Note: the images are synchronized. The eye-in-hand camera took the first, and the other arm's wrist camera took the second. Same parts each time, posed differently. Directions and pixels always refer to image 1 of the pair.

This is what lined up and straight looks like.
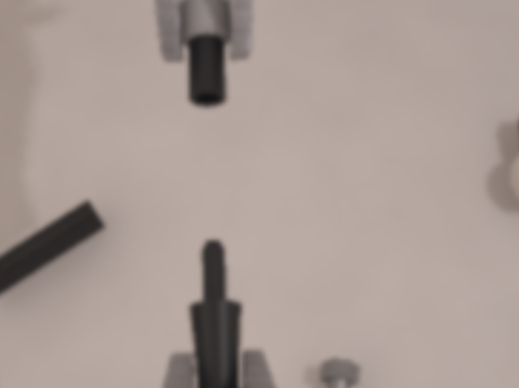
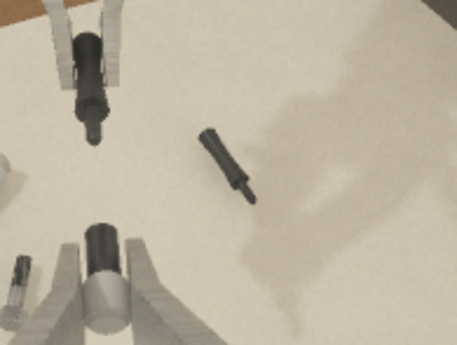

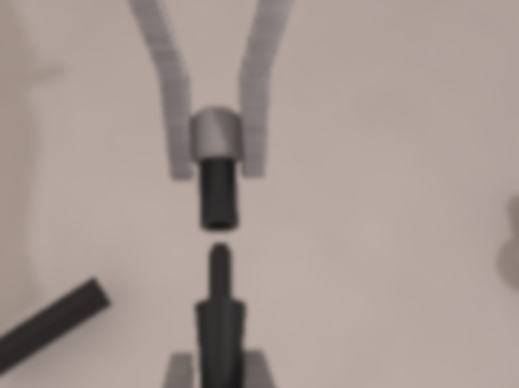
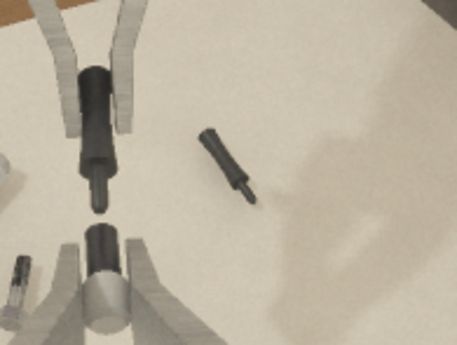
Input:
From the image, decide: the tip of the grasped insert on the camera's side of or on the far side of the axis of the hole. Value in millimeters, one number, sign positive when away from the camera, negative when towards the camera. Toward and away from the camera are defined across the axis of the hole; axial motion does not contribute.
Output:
-2.7
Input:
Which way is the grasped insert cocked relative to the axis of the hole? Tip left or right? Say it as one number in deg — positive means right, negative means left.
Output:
+2
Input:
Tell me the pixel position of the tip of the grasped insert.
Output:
(220, 245)

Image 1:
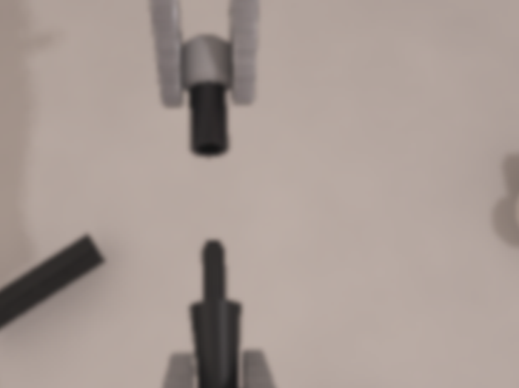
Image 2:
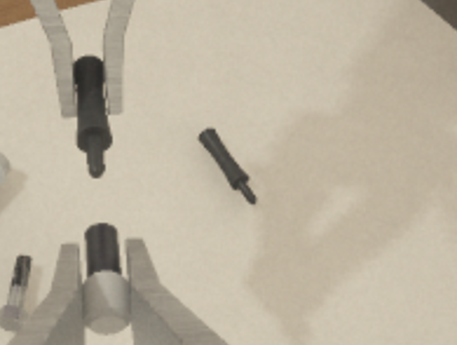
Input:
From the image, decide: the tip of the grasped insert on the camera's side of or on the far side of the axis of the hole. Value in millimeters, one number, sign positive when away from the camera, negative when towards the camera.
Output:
+0.4
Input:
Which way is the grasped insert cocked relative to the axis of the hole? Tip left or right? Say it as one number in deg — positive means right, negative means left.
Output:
0
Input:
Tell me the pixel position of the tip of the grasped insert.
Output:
(213, 241)
